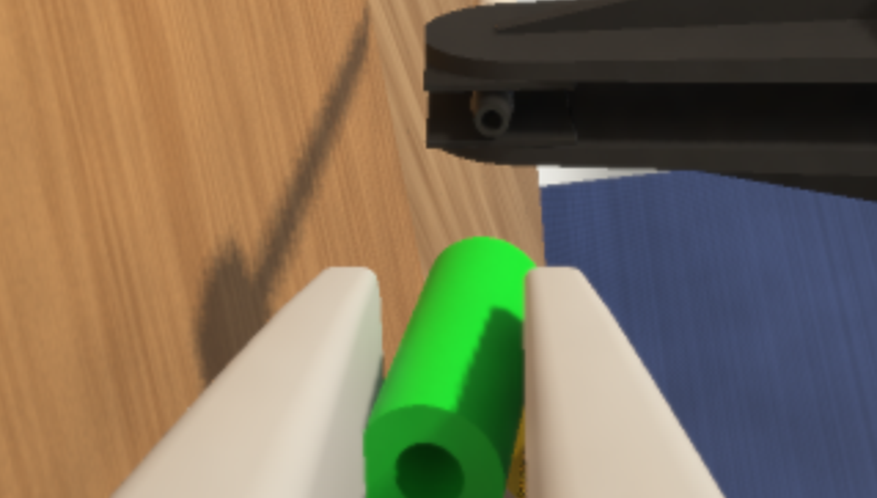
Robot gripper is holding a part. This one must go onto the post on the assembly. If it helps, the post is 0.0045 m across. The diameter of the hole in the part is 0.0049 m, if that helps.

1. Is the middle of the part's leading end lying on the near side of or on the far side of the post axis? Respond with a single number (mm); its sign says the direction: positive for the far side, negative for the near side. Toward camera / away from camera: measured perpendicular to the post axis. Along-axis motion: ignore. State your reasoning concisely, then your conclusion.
Leading end at (486, 292), post at (491, 120)
Gap along the axis ≈ 26.1 mm
Pushed straight on, it lands at (491, 174)
Its miss has a component of 53.5 px to the far side
Scale that way ≈ 9.26 px/mm
Offset = 53.5 / 9.26 = 5.8 mm
Answer: 5.8
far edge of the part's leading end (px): (484, 348)
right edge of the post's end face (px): (508, 121)
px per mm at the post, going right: 9.8
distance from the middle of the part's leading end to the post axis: 5.8 mm
